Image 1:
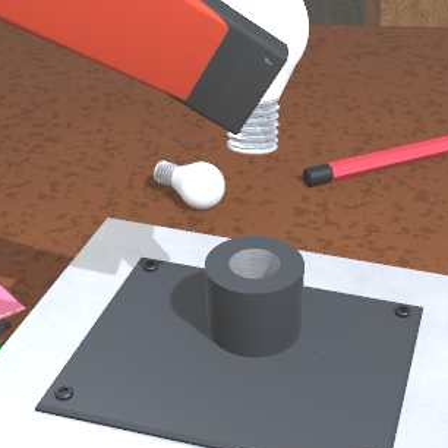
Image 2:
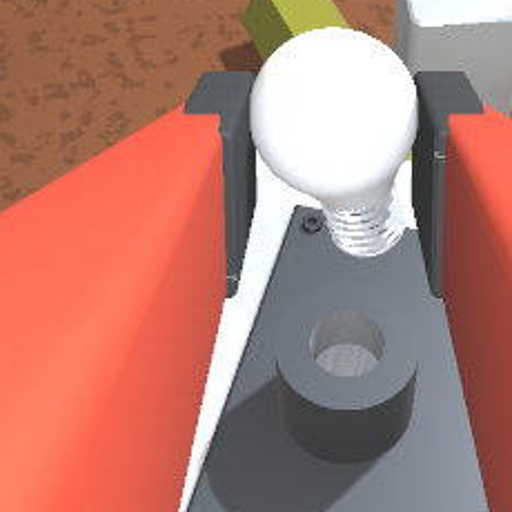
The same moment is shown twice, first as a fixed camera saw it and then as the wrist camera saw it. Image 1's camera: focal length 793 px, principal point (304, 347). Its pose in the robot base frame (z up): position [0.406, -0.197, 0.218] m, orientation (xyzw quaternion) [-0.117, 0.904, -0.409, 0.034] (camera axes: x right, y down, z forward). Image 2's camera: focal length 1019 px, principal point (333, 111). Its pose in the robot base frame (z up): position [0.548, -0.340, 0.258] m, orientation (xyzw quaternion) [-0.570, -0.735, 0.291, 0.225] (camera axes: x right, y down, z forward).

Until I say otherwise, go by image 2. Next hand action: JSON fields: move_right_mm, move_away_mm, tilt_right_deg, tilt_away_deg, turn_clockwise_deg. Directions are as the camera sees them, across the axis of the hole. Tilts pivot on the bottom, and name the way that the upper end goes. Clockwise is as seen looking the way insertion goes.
{"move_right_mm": -3.0, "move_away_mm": 0.1, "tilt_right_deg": 12, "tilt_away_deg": -1, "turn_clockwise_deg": 0}
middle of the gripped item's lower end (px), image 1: (252, 147)
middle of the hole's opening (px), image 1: (254, 263)
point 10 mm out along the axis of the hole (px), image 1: (254, 231)
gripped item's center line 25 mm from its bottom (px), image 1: (254, 33)
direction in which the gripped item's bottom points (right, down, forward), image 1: [-0.05, 0.87, 0.49]
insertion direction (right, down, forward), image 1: [-0.04, 0.75, 0.66]
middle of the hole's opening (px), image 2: (347, 342)
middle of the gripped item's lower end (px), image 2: (368, 227)
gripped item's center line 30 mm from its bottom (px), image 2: (327, 94)
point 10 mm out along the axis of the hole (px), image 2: (347, 312)
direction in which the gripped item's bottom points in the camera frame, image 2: [0.21, 0.68, 0.70]
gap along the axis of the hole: 0.035 m
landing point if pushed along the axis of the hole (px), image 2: (363, 343)
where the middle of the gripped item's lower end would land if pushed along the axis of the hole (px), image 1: (253, 270)
